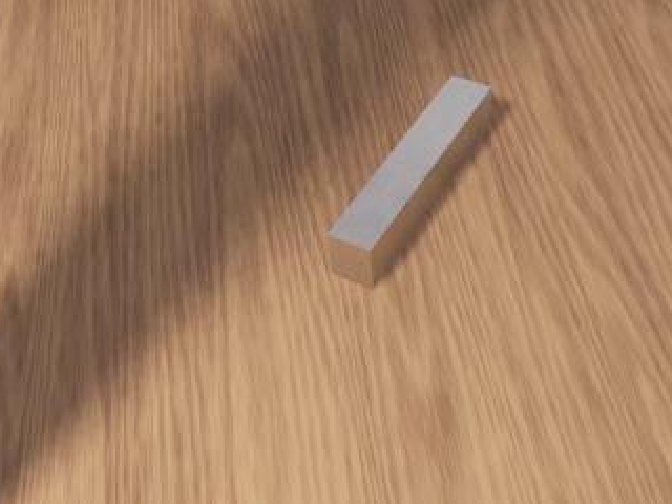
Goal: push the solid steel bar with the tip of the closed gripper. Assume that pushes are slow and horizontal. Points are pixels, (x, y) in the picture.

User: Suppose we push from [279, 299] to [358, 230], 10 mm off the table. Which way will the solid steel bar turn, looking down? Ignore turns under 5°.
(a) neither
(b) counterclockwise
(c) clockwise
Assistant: a
